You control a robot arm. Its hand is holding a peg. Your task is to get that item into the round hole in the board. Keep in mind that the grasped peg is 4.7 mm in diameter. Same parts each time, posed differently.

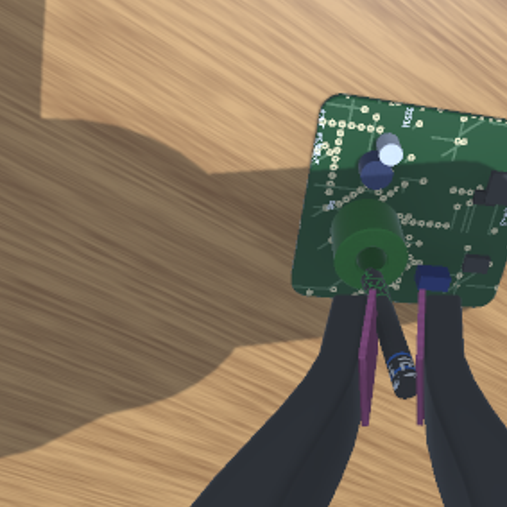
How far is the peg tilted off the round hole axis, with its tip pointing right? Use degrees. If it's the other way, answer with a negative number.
-4

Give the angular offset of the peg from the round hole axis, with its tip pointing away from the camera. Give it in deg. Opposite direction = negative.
3

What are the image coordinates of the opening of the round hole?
(371, 261)

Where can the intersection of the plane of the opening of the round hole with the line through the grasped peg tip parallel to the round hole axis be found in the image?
(369, 269)

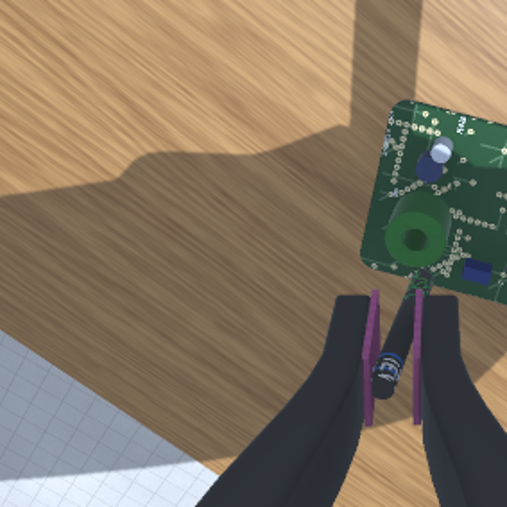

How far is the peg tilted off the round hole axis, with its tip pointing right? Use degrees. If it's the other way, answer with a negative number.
4

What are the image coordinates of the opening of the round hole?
(415, 241)

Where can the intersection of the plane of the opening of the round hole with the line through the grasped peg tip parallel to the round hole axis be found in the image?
(440, 218)

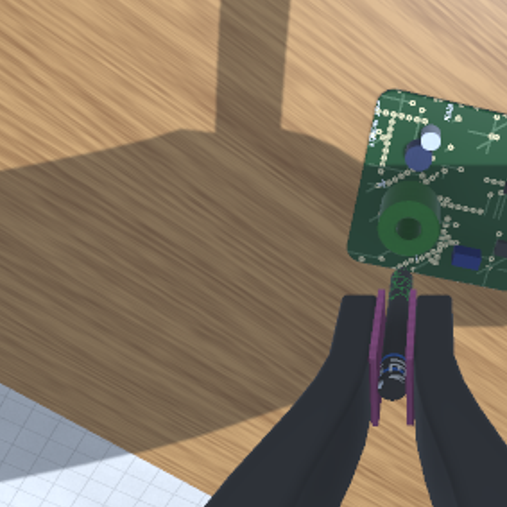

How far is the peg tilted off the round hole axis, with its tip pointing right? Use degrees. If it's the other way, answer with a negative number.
0

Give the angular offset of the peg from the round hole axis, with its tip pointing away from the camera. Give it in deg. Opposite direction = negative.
0

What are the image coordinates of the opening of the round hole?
(408, 229)

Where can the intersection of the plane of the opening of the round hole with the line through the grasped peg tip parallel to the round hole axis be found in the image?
(407, 215)

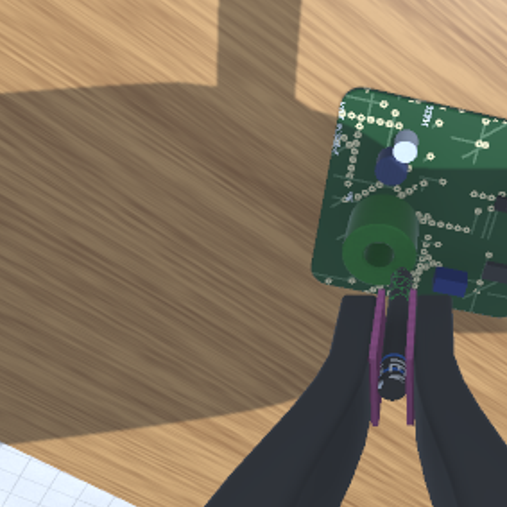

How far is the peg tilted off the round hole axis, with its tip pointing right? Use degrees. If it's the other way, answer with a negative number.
0

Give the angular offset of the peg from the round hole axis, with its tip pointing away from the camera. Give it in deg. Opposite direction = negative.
4

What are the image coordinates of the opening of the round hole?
(378, 256)

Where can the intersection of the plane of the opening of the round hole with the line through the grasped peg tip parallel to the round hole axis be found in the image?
(402, 269)

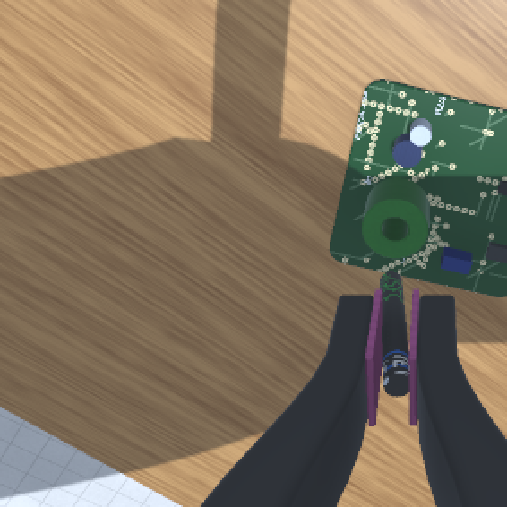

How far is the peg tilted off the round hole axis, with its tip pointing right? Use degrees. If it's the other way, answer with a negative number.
-5

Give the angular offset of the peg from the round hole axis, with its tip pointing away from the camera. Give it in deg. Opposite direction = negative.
3

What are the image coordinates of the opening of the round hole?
(394, 230)

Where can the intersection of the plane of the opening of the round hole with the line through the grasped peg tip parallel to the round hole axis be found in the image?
(395, 236)

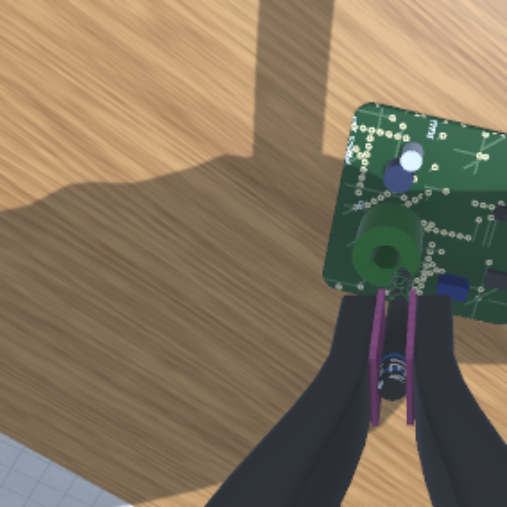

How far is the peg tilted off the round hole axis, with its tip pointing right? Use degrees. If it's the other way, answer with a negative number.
-2

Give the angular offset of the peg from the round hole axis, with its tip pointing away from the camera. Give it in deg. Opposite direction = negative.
0

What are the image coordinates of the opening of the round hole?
(385, 258)

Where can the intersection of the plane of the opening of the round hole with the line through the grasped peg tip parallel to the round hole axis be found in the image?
(406, 248)

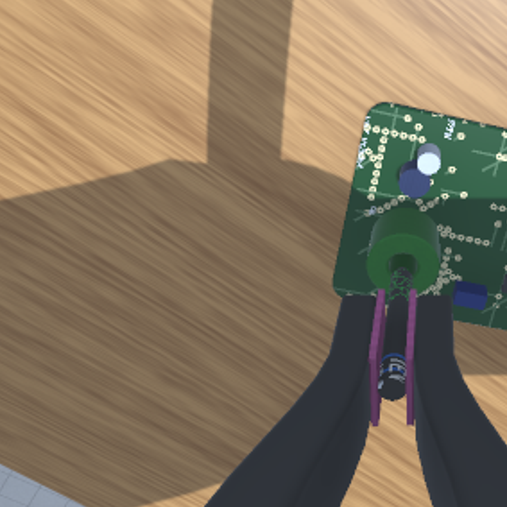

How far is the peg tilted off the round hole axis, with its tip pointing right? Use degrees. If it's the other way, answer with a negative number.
0

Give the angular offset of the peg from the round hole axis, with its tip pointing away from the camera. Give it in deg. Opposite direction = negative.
0

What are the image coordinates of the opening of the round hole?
(402, 266)

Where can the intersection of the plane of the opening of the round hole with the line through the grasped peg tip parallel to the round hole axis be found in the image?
(402, 266)
